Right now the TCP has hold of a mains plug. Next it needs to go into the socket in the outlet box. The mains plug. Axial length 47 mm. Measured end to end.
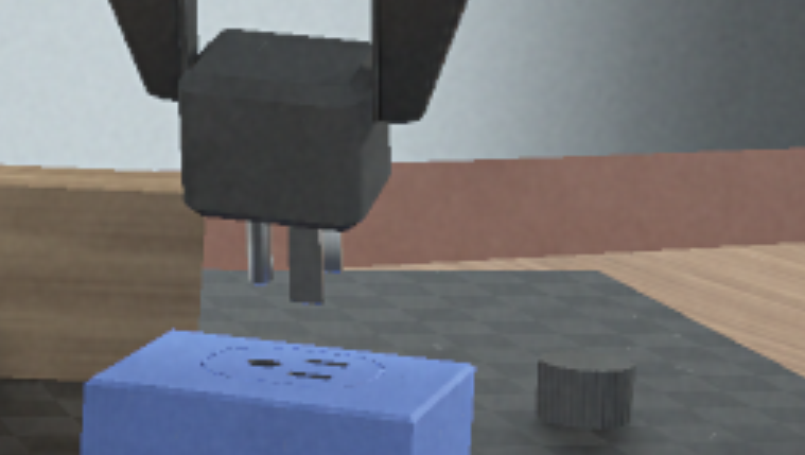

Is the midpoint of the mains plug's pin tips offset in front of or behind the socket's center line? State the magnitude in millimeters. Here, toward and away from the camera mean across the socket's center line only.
Unclear from this view: probably between 21 mm in front and 9 mm in front. I'd look again from closer, or from another side.
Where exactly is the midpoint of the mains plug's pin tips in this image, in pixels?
(290, 283)
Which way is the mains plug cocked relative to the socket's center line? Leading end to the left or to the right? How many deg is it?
5° right
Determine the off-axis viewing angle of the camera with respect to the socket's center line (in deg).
78
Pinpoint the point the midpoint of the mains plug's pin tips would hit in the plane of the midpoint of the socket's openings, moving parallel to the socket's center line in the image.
(284, 386)
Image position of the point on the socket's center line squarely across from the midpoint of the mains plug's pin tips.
(299, 266)
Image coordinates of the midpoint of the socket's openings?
(293, 366)
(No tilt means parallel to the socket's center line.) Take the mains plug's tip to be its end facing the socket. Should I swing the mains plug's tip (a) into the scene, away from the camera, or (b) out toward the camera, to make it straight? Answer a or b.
b
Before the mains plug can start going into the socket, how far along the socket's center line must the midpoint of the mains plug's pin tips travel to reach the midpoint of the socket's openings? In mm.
20 mm
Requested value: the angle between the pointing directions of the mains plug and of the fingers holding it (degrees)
0
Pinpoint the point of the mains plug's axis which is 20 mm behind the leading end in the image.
(287, 188)
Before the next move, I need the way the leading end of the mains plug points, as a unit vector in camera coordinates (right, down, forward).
[0.02, 0.93, 0.37]
